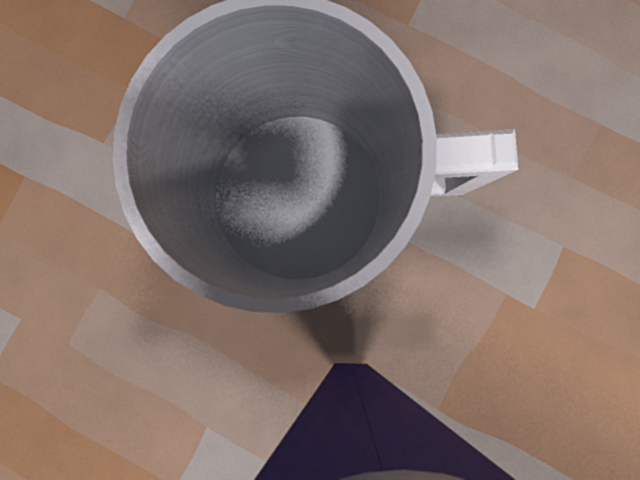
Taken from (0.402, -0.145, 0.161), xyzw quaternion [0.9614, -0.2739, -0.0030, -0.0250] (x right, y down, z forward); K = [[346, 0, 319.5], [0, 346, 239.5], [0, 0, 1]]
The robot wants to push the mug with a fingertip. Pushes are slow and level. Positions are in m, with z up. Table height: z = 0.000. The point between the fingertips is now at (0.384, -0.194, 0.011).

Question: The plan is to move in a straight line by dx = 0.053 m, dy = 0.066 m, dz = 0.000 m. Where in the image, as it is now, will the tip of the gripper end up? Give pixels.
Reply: (373, 178)

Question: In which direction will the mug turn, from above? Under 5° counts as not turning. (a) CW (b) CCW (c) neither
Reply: b

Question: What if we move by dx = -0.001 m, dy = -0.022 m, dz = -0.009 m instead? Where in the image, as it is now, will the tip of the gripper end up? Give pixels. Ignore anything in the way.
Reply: (373, 410)
